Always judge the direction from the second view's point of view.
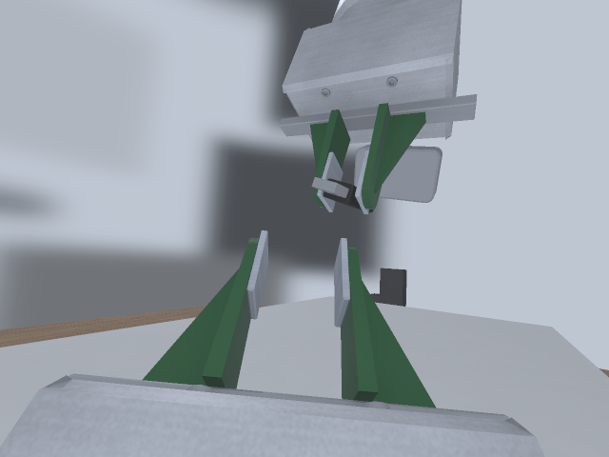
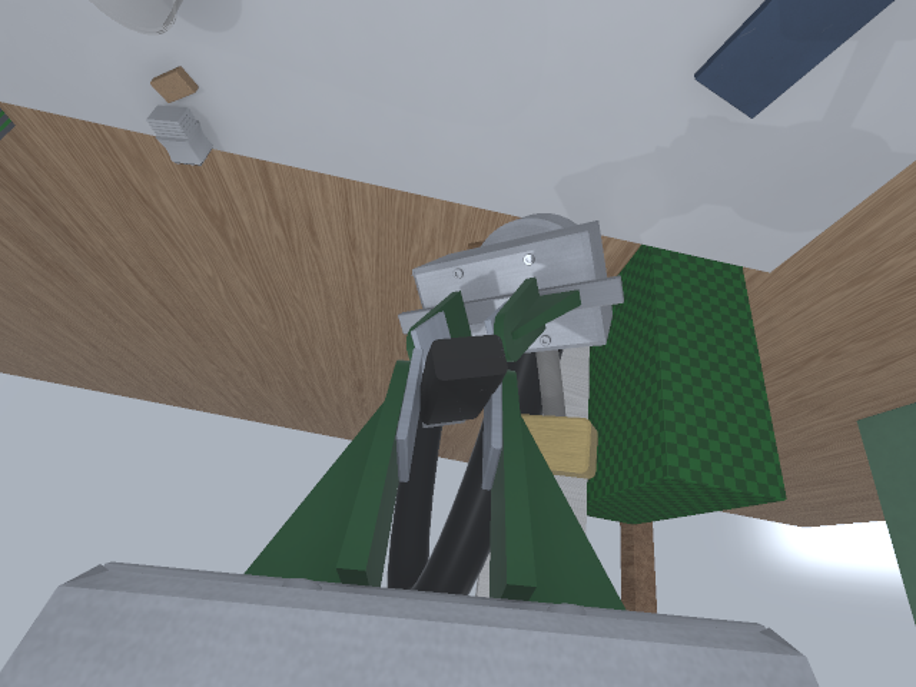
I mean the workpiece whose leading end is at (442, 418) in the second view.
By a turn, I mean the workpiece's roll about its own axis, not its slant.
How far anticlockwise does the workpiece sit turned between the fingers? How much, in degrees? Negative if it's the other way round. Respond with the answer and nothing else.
15
